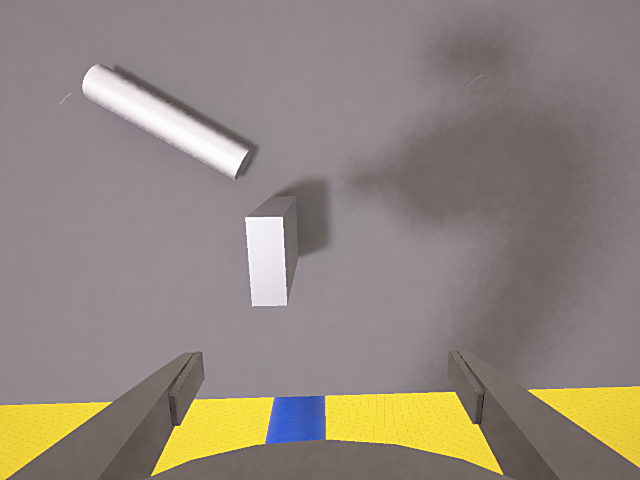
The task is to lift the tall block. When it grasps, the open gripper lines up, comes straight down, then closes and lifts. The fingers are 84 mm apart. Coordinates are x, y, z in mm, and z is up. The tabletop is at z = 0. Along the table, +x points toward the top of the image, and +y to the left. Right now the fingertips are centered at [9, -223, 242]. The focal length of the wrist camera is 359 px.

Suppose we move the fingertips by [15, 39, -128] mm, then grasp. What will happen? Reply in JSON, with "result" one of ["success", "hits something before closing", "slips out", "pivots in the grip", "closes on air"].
{"result": "success"}

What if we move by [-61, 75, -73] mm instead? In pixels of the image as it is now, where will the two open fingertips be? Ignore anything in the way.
[123, 385] and [266, 384]

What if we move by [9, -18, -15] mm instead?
[263, 323] and [485, 321]

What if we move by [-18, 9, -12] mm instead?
[193, 386] and [408, 385]

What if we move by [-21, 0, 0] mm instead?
[208, 416] and [442, 414]
